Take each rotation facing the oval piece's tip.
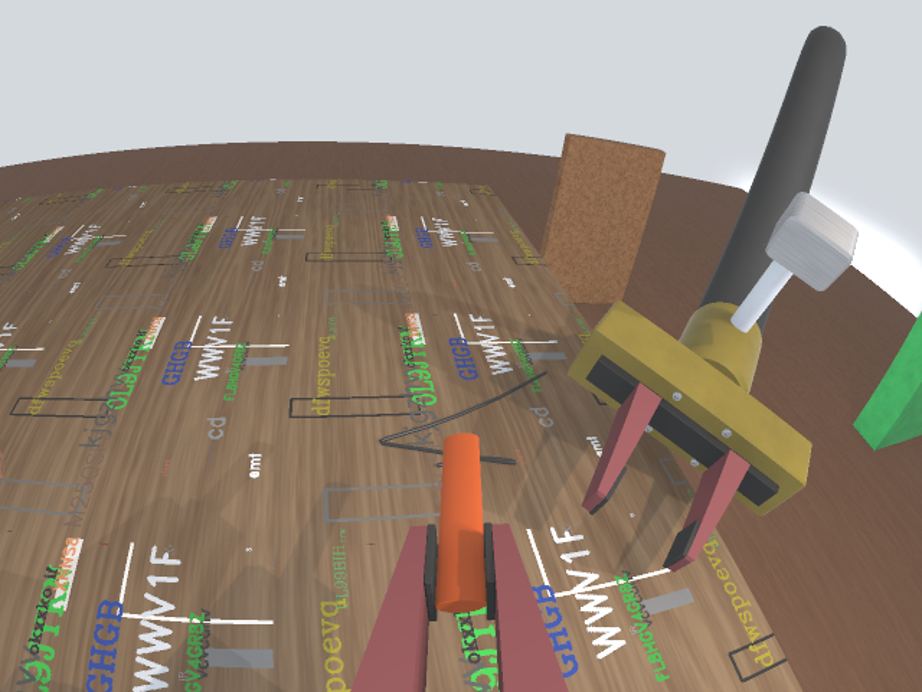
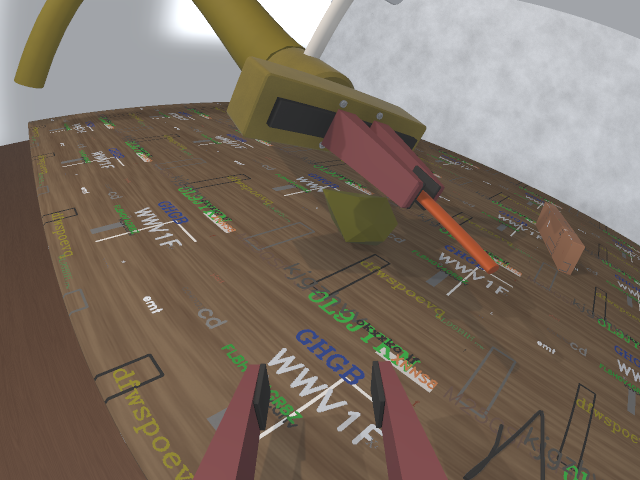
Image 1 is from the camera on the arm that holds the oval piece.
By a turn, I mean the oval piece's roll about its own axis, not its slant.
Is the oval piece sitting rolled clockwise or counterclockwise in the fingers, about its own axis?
clockwise

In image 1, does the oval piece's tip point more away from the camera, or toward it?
away

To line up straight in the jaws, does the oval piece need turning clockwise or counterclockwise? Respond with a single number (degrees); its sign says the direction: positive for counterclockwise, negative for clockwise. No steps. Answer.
+4
